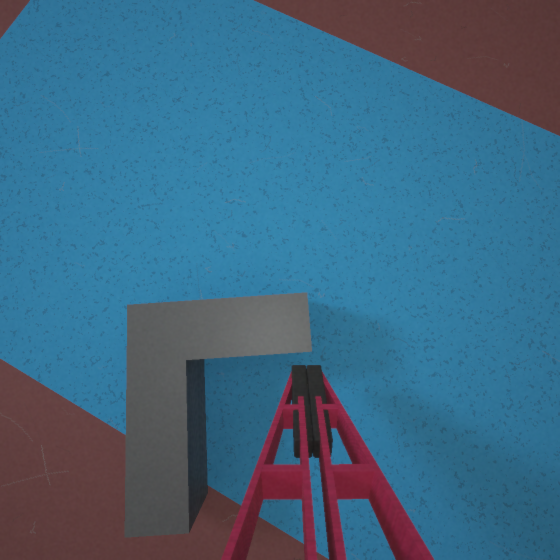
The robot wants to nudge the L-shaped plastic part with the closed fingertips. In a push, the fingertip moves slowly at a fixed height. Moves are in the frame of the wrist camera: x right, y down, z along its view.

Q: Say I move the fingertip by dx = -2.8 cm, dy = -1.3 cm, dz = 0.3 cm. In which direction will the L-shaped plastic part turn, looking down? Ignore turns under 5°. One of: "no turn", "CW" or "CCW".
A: CCW

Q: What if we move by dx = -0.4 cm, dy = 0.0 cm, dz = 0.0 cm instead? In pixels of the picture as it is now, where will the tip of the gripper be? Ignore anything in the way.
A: (296, 373)

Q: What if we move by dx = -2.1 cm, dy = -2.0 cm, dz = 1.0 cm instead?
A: (263, 328)
